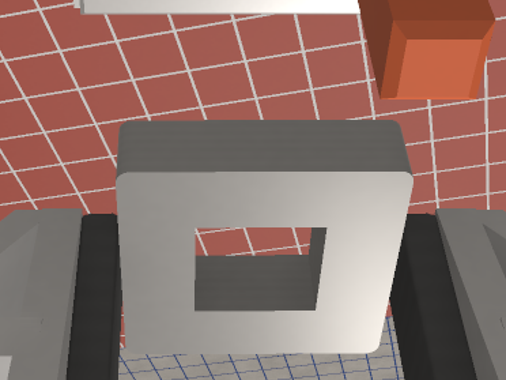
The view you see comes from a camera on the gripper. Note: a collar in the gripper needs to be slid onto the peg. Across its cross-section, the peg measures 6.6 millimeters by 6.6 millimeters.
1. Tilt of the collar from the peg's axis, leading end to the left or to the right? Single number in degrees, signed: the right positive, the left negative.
0
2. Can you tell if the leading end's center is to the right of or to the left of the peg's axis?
Left
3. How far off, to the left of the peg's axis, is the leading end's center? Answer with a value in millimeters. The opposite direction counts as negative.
12.9
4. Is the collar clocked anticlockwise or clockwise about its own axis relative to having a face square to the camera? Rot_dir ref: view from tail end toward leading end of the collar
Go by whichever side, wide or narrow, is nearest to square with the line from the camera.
Clockwise
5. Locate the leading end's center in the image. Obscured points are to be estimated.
(253, 215)
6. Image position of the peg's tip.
(438, 69)
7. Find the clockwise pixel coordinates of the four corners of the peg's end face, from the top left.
(407, 39), (482, 39), (468, 97), (396, 97)
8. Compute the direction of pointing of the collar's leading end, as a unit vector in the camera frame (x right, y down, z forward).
[-0.01, -0.67, 0.74]
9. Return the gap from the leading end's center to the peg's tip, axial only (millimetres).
10.3 mm
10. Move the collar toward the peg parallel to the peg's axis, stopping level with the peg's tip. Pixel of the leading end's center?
(245, 103)
